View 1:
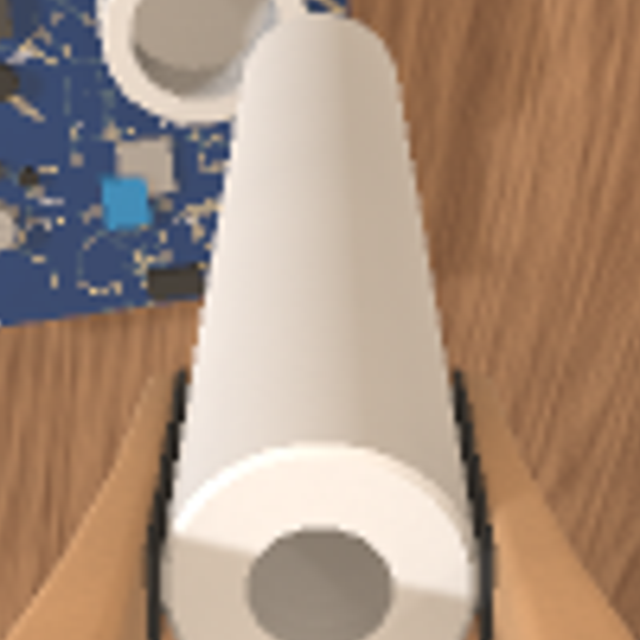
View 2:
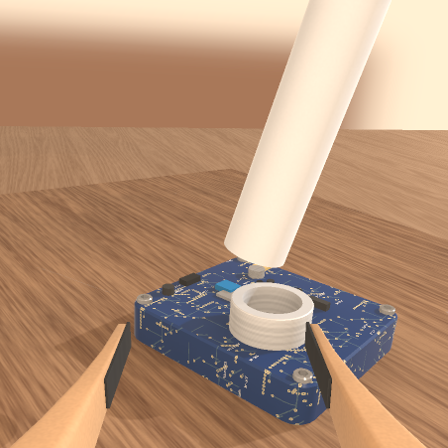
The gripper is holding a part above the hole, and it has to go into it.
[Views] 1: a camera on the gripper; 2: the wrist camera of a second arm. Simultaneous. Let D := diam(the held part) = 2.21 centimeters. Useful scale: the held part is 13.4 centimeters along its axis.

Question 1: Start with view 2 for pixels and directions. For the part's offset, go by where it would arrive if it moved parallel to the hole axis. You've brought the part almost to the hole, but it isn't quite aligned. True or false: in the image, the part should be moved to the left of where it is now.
False
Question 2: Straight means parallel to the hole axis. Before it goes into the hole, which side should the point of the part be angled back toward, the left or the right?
It should be angled back toward the right.
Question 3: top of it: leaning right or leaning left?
right
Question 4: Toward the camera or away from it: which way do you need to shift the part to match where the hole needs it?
Away
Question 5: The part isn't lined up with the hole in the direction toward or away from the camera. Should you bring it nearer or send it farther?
Farther
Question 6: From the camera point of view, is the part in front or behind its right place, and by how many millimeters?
In front, 10.8 mm
